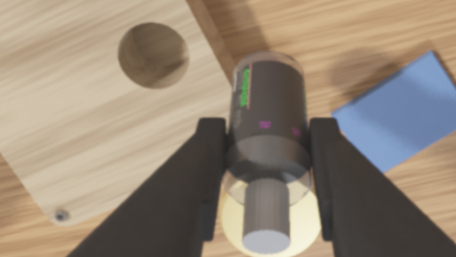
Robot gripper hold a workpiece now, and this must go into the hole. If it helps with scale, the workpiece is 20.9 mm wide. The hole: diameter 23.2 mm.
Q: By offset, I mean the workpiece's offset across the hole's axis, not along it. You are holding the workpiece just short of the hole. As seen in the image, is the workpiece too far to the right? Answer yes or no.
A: Yes
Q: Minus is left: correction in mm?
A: -35.4 mm
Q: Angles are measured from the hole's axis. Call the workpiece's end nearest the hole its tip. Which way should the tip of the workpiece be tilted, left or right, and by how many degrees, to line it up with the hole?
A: Right, 6 degrees
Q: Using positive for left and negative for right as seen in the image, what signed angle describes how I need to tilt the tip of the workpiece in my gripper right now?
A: -6°
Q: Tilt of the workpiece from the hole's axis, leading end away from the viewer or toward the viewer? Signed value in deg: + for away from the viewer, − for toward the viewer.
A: -20
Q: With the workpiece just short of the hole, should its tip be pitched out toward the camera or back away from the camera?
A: Back away from the camera
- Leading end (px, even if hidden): (268, 72)
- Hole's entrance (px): (153, 56)
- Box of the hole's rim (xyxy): [117, 22, 189, 89]
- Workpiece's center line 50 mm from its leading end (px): (266, 237)
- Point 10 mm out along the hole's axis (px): (145, 68)
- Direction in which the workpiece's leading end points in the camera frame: [0.01, -0.61, 0.79]
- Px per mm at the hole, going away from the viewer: 2.9
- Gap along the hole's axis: 11.6 mm
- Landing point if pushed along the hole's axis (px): (268, 58)
